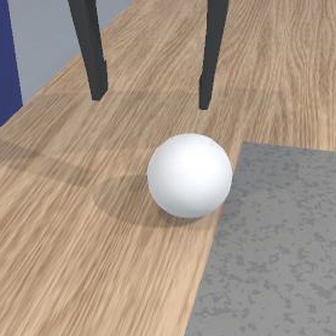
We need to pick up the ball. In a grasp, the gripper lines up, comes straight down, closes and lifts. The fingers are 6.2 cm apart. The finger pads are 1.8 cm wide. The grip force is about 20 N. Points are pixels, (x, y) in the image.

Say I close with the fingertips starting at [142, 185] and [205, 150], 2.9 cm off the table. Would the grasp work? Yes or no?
Yes
